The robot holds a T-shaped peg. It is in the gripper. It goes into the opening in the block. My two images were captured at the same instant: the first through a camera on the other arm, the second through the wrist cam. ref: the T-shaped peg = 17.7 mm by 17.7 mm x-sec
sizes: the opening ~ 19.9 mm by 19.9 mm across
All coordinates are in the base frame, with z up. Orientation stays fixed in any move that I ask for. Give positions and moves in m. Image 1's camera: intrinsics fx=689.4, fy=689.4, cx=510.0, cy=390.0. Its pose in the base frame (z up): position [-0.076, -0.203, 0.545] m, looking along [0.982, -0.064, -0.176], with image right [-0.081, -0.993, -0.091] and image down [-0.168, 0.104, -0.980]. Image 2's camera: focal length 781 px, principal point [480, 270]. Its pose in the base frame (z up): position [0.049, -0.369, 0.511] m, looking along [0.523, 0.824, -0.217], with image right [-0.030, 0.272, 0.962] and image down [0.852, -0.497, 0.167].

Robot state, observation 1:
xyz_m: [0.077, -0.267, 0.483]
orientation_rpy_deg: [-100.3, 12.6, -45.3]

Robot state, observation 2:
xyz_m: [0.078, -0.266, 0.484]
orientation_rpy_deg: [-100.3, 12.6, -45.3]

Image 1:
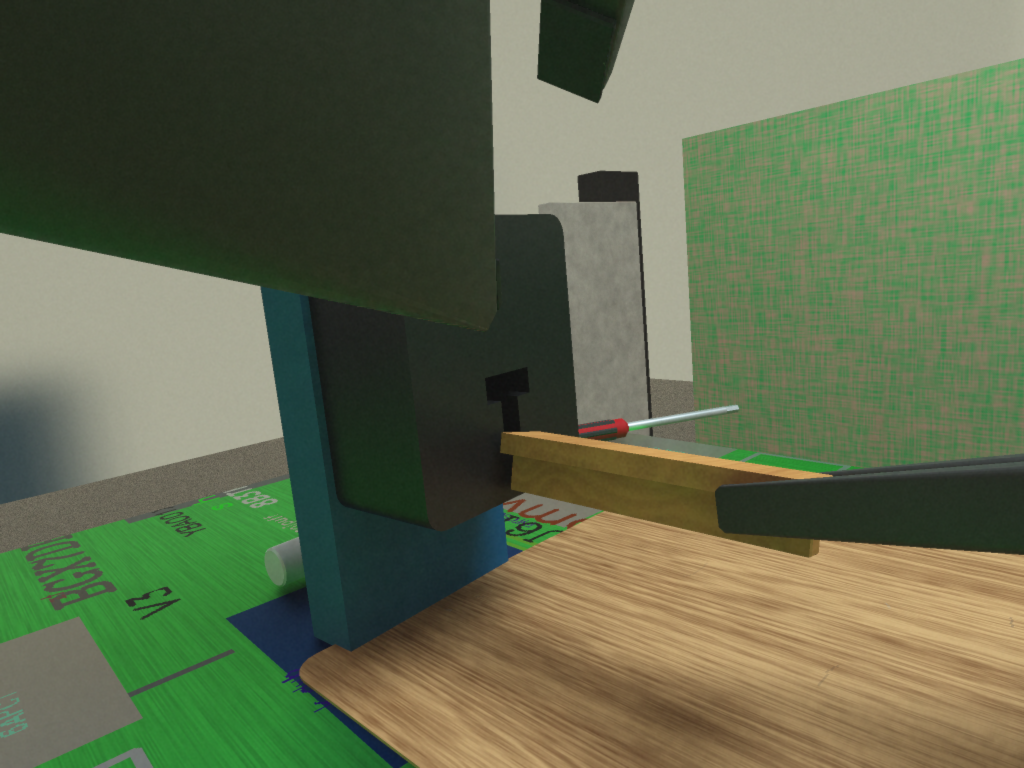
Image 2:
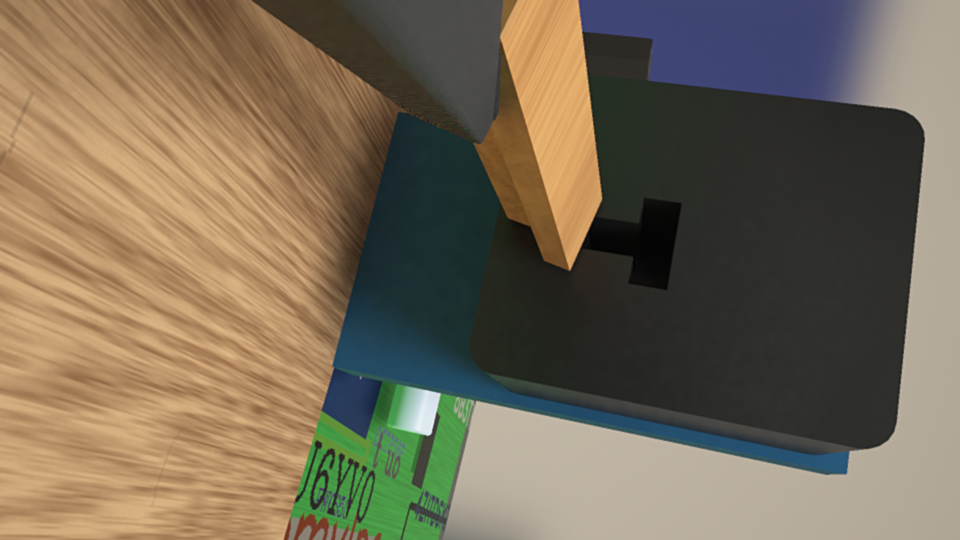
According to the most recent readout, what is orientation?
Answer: [-100.3, 12.6, -45.3]
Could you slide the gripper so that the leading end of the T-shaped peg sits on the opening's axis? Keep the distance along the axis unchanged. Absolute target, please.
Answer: [0.078, -0.266, 0.502]
